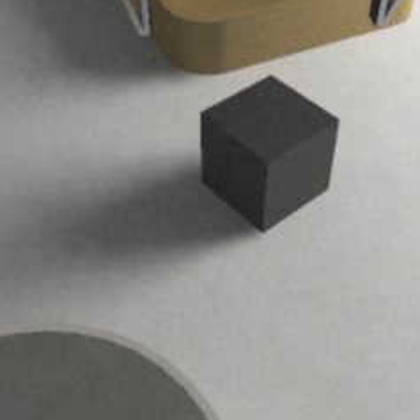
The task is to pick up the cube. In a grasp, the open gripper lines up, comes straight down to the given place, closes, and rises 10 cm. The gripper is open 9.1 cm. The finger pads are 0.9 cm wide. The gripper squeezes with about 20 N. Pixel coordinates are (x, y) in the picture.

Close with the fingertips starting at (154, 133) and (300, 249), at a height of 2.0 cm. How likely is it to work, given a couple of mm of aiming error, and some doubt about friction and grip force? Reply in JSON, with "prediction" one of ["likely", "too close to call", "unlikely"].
{"prediction": "unlikely"}
